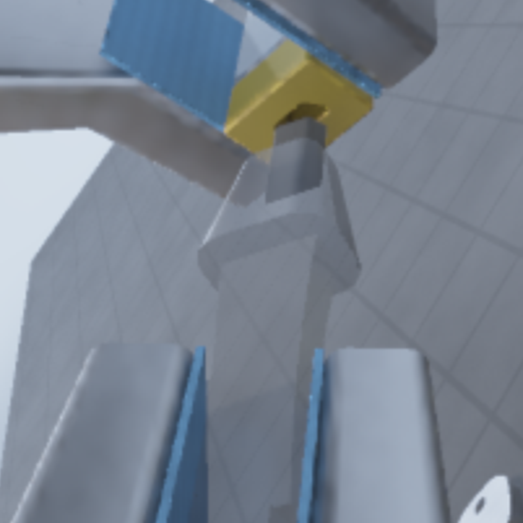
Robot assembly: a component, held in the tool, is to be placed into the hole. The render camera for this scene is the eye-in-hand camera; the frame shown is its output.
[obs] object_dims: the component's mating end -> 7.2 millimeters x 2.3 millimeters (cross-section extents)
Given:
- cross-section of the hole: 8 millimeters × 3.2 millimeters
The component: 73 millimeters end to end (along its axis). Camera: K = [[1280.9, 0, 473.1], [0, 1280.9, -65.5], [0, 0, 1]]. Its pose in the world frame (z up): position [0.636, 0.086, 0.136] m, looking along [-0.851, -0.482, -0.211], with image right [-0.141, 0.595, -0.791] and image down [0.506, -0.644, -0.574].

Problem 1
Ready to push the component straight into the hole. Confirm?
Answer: Not yet. Twist the component 22 degrees counterclockwise, as seen from its rear end. Then push it straight in.
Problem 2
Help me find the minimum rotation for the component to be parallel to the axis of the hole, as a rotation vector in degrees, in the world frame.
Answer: [0, 0, 0]
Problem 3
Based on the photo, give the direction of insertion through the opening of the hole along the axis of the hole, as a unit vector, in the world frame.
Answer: [-0.98, -0.08, 0.16]
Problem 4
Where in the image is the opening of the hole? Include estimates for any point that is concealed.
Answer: (298, 121)
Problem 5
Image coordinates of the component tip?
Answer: (296, 128)
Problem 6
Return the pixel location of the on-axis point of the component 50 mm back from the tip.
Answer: (249, 502)
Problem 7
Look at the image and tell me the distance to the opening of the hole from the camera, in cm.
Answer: 16.0 cm
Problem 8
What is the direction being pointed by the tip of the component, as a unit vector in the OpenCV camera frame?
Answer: [-0.03, -0.54, 0.84]
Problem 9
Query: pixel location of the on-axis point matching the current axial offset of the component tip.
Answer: (297, 128)
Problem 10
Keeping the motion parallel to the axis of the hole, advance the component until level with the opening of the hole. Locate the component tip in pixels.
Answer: (297, 121)
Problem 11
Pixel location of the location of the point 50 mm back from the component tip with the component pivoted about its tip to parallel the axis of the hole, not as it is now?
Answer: (249, 502)
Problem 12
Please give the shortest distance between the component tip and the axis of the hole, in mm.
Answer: 0.1 mm
